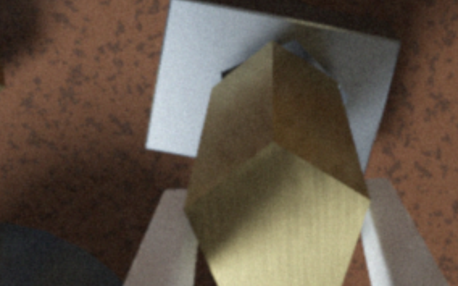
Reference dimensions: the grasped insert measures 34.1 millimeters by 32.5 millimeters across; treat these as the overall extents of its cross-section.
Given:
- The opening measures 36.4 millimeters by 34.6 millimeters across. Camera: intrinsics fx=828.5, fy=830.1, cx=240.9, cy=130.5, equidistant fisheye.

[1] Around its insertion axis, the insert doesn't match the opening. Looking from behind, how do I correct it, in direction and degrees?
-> Clockwise by 14.9°

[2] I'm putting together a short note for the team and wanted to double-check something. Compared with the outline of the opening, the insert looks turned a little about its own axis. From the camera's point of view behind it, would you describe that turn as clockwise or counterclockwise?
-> Counterclockwise

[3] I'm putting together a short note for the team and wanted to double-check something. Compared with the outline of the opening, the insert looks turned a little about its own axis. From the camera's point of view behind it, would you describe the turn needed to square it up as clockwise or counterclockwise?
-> Clockwise

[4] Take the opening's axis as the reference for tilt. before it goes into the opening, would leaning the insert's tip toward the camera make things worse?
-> no

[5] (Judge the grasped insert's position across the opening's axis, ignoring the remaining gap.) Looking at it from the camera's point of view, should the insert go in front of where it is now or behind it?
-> behind

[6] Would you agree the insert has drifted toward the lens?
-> Yes

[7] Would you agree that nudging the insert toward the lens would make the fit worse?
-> Yes

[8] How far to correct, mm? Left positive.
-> -1.4 mm

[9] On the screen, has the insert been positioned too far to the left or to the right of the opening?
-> It has been positioned too far to the left.
